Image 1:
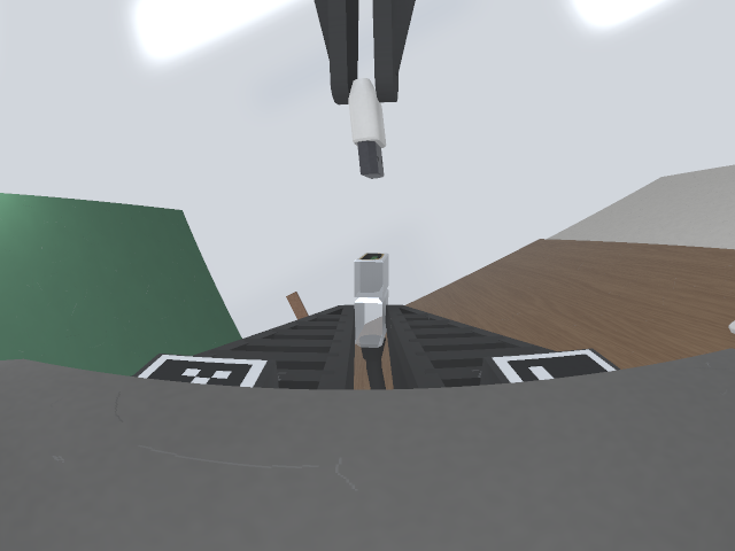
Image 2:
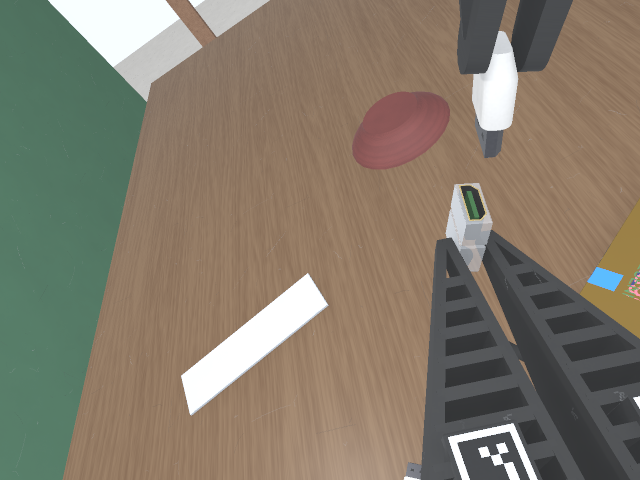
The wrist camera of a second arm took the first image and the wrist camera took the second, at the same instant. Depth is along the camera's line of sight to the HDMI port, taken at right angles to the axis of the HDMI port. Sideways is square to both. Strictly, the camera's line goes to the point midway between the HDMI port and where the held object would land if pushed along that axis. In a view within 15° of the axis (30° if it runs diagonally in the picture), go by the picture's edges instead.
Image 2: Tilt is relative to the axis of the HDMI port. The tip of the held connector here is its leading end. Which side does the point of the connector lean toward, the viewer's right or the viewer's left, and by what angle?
The viewer's right, 6°
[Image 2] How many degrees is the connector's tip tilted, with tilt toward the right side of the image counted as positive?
6°
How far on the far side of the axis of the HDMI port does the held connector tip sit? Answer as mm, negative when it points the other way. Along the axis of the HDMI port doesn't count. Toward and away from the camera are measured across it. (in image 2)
+0.2
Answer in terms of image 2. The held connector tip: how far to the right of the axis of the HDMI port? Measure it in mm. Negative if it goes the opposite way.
+0.1
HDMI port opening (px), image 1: (372, 256)
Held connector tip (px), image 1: (373, 176)
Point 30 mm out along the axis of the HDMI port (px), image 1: (373, 150)
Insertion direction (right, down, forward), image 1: [0.00, 0.98, 0.18]
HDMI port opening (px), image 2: (473, 201)
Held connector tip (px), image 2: (488, 140)
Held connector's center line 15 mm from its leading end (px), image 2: (493, 91)
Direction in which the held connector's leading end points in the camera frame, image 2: [0.17, 0.65, 0.74]
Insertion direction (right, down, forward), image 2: [0.07, 0.65, 0.75]
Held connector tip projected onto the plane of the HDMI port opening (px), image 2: (473, 201)
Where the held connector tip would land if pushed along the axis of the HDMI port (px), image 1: (373, 256)
